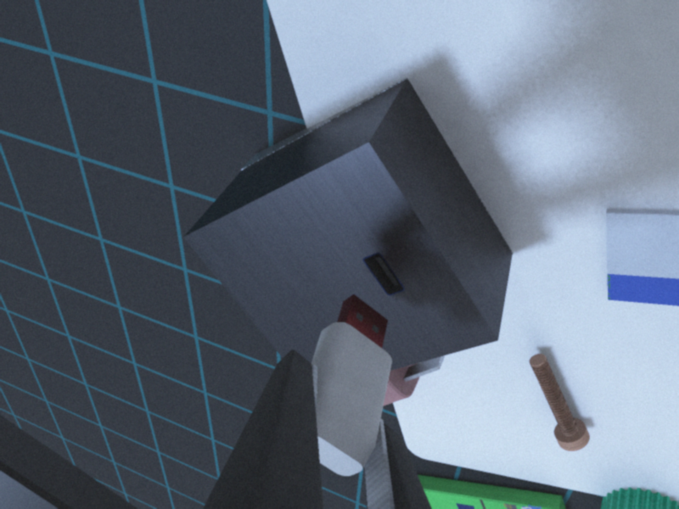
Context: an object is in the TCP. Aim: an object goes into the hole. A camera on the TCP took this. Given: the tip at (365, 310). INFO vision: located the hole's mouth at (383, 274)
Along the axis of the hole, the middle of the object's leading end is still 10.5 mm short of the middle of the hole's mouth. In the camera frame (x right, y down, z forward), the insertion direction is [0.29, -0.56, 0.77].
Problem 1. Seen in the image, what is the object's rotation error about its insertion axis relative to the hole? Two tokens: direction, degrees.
anticlockwise 14

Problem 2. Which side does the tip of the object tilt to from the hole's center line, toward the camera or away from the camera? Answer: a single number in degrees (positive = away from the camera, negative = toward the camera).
-4

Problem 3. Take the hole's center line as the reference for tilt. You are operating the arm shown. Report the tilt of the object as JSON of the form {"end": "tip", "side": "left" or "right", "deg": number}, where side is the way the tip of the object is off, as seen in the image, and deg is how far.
{"end": "tip", "side": "left", "deg": 6}

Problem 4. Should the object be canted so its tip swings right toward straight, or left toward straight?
Right

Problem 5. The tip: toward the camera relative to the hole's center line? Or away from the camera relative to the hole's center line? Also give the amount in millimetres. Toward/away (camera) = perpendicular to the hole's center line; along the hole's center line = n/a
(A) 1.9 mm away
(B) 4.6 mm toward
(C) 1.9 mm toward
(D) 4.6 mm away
D
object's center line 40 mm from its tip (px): (331, 446)
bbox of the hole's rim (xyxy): [363, 252, 404, 294]
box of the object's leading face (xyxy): [342, 293, 388, 327]
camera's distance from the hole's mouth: 17.5 cm
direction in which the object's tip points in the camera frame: [0.21, -0.66, 0.72]
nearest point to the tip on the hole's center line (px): (373, 299)
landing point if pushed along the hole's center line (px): (376, 285)
